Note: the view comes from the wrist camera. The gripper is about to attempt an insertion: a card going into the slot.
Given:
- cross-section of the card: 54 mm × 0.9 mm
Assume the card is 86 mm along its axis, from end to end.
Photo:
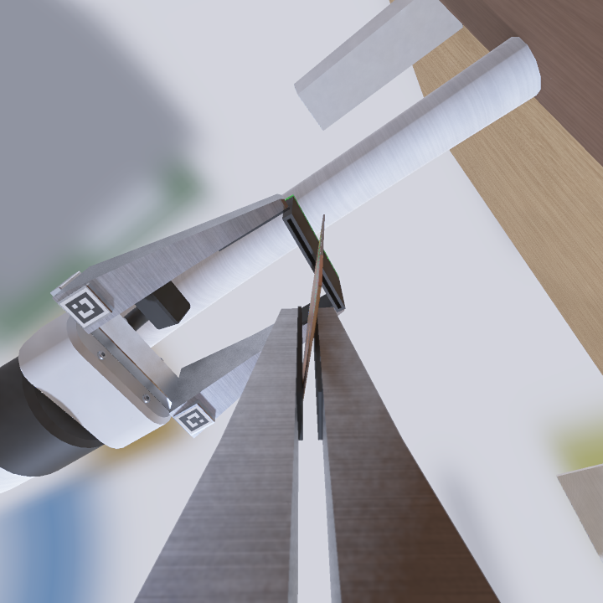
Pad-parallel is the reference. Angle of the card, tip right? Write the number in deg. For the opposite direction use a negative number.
4
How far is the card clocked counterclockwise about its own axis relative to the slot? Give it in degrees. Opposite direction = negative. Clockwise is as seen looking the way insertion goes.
-36
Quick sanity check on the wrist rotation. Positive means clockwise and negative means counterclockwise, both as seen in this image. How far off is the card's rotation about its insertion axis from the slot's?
36°
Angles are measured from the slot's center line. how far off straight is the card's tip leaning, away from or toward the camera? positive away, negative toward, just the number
+4°
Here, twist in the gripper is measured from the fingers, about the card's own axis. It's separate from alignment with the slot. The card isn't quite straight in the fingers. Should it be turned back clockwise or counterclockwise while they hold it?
It should be turned back counterclockwise, 9 degrees.
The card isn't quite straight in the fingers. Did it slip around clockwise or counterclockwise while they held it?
It slipped around clockwise, 9 degrees.
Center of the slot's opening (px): [316, 266]
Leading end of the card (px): [316, 268]
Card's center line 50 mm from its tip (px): [311, 314]
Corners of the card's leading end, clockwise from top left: [322, 217], [324, 217], [310, 314], [308, 313]
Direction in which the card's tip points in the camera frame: [0.07, -0.43, 0.90]
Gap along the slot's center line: 1.7 mm
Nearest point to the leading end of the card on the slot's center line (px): [316, 268]
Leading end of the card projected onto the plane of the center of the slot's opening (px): [315, 267]
